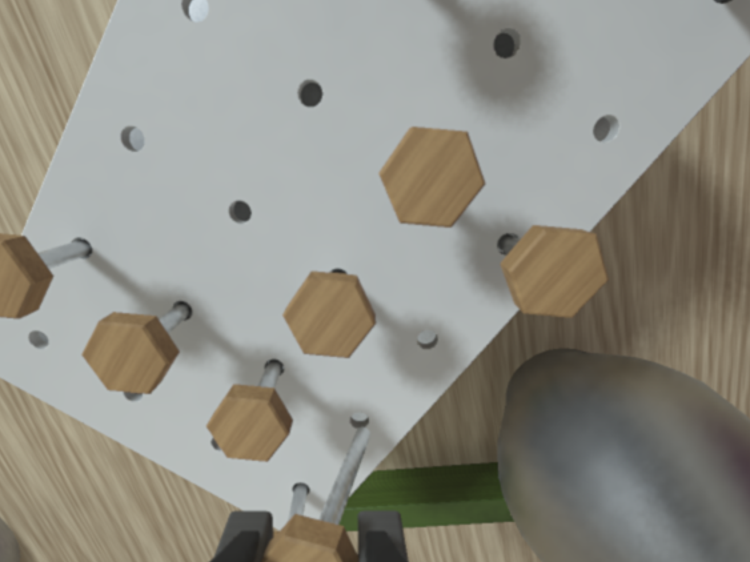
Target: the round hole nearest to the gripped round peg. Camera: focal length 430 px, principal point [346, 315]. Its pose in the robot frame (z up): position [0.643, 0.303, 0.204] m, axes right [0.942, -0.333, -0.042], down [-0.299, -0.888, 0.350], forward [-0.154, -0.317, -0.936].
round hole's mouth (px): [359, 420]
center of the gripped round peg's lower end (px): [363, 433]
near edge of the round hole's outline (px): [359, 412]
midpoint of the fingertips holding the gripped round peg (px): [315, 525]
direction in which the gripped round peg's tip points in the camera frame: [0.24, -0.26, 0.94]
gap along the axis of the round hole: 5.1 mm
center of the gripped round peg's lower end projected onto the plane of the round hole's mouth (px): [363, 422]
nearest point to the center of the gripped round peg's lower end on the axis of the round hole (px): [359, 431]
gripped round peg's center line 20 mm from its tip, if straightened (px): [363, 485]
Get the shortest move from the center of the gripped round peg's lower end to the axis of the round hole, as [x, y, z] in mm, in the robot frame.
[-1.0, 0.8, 0.0]
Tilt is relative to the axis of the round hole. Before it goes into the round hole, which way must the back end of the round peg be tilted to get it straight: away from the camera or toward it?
The back end must be tilted 5° away from the camera.
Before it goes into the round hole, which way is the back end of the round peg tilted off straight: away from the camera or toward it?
The back end is tilted 5° toward the camera.
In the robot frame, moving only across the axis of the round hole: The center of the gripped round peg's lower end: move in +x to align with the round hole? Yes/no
no
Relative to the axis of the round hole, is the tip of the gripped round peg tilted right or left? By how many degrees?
11° right
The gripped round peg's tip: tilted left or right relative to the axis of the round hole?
right
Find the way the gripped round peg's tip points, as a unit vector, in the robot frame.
[0.16, -0.15, -0.98]
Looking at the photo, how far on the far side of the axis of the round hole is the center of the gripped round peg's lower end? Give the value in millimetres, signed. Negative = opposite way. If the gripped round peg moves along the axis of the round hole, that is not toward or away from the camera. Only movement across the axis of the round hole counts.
0.5
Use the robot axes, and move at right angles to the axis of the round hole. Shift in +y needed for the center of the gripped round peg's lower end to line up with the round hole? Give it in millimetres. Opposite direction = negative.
0.8
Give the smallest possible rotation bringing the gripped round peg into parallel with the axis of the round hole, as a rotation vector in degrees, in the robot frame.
[8, 9, 0]
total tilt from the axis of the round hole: 12°
